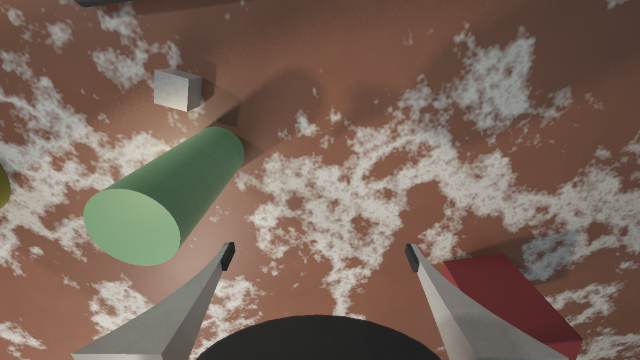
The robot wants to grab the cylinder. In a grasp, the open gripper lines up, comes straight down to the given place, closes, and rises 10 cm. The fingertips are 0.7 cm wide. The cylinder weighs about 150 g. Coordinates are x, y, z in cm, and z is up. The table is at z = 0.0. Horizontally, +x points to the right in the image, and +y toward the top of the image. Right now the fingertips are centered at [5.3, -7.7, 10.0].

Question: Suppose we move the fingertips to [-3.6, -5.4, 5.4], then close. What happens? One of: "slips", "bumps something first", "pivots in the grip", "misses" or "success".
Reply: success

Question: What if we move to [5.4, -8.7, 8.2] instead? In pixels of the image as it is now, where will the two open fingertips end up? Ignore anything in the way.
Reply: [247, 240] and [396, 241]

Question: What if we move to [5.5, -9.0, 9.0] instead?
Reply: [246, 253] and [400, 254]

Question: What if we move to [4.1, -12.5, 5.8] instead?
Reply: [243, 260] and [364, 261]

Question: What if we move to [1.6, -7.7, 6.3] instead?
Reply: [196, 210] and [333, 211]
